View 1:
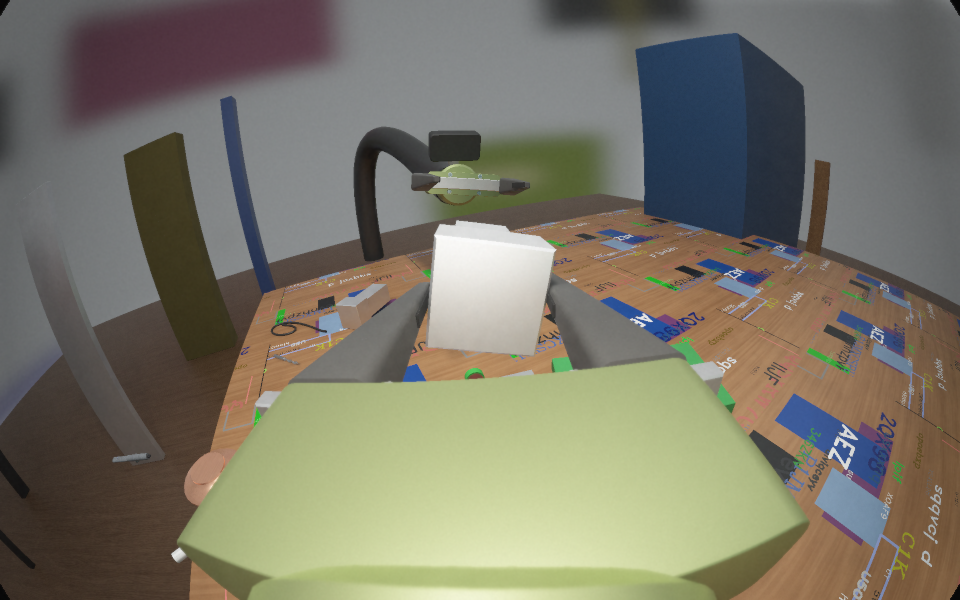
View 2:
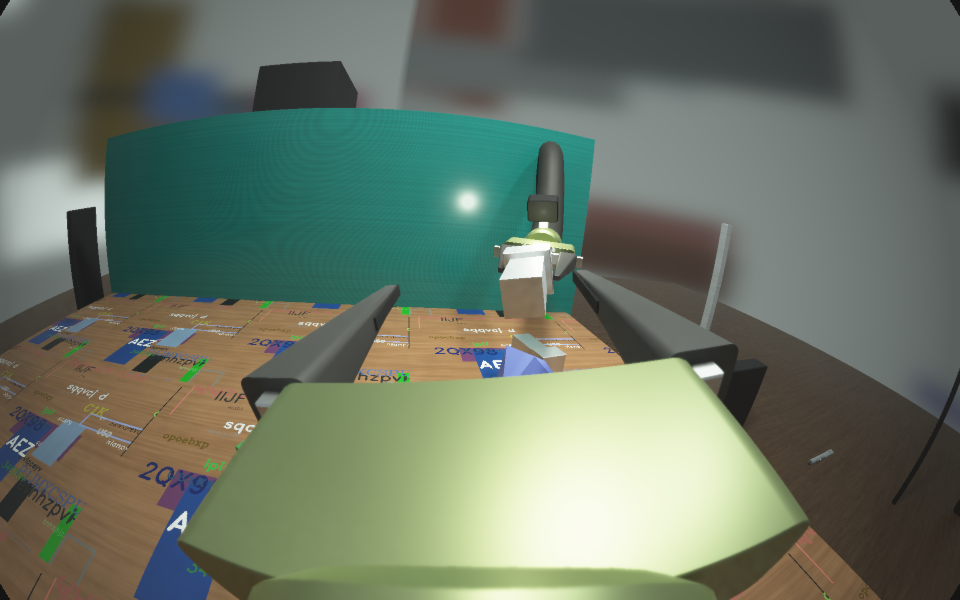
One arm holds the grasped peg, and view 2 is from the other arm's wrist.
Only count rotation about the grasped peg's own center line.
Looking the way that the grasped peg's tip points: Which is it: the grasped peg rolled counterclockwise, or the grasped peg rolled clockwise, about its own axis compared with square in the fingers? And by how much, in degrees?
clockwise, 12 degrees

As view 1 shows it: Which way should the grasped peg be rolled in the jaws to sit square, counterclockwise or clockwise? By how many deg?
counterclockwise, 12 degrees

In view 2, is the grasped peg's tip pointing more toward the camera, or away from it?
toward

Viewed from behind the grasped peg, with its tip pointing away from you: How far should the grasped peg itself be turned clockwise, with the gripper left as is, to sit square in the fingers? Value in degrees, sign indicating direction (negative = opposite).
-12
